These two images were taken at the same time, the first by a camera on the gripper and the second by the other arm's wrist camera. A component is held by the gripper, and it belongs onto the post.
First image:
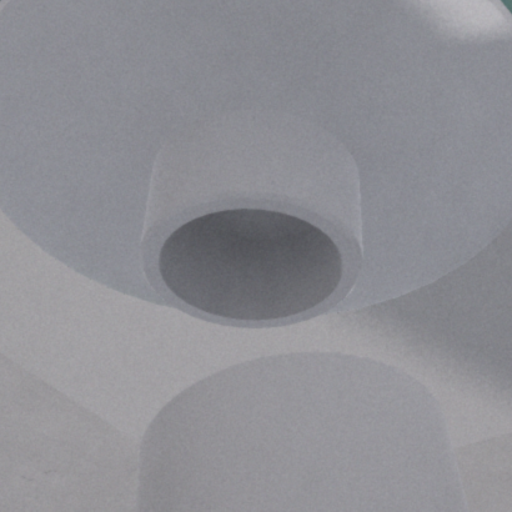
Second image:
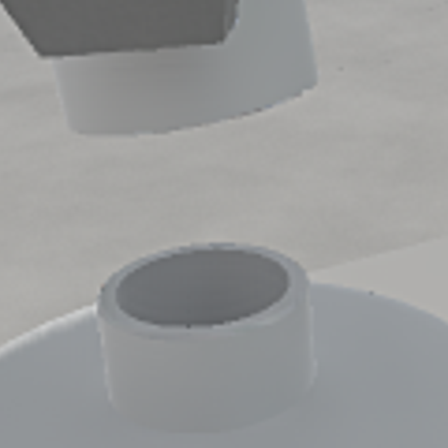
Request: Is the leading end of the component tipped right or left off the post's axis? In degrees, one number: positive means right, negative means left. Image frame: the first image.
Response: -6
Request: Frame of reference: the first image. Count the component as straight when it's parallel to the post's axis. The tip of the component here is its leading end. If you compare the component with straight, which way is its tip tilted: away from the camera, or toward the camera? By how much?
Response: Away from the camera, 8 degrees
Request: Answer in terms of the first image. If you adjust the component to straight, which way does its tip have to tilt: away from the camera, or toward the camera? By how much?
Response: Toward the camera, 8 degrees
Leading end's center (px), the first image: (294, 451)
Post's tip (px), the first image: (251, 267)
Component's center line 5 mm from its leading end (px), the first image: (300, 503)
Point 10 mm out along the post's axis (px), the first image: (246, 353)
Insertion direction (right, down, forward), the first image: [0.00, -0.67, 0.74]
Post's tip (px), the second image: (202, 286)
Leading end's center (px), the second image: (193, 101)
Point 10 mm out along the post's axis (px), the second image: (194, 202)
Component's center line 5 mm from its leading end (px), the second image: (184, 55)
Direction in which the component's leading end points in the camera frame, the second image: [0.16, 0.94, 0.29]
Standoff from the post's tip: 20 mm
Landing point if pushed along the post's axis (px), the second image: (210, 267)
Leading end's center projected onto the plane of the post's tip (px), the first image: (297, 267)
